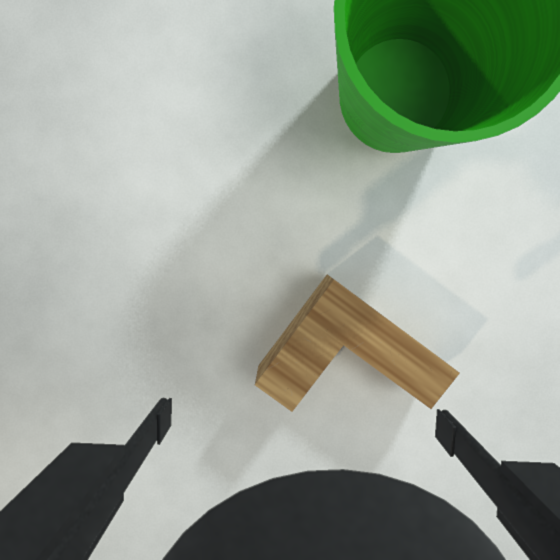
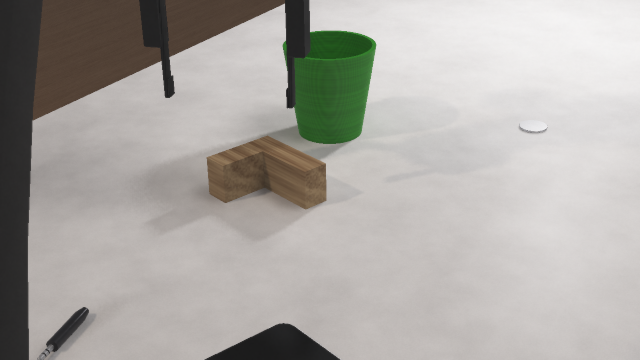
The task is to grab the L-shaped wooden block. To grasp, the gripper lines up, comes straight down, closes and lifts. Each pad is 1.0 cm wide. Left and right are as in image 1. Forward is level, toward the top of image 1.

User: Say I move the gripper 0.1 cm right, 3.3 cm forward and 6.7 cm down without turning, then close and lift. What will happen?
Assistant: A finger catches its edge, and pushes it aside.

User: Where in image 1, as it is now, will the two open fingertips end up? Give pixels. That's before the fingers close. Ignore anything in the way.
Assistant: (205, 294) and (392, 302)

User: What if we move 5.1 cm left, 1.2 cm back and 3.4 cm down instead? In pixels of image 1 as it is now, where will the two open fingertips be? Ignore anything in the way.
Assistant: (72, 409) and (287, 418)

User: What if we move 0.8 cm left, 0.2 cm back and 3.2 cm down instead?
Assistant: (172, 386) and (391, 395)
